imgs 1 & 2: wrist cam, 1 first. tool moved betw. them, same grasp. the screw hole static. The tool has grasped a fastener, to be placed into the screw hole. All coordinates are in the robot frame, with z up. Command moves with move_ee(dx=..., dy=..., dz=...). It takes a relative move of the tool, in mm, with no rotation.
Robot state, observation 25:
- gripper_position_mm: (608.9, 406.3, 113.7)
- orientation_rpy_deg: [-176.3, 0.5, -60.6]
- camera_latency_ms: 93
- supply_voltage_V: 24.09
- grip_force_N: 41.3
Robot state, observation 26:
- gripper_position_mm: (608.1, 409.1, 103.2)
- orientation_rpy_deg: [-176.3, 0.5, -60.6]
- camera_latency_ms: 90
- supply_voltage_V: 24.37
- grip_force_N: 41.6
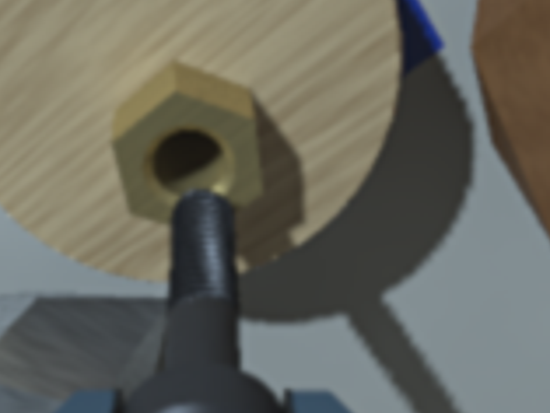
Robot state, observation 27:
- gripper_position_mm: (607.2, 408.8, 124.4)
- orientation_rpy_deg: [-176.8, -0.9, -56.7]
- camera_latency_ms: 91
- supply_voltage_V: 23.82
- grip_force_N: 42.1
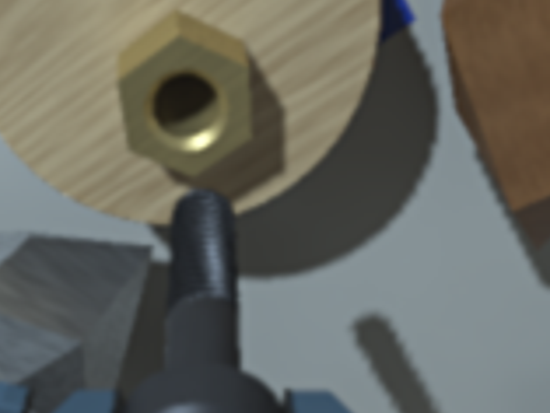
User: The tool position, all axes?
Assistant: (607.2, 408.8, 124.4)
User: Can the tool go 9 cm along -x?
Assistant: move_ee(dx=-90.0, dy=0.0, dz=0.0)
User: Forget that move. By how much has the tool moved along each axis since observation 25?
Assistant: (-1.7, 2.5, 10.7)
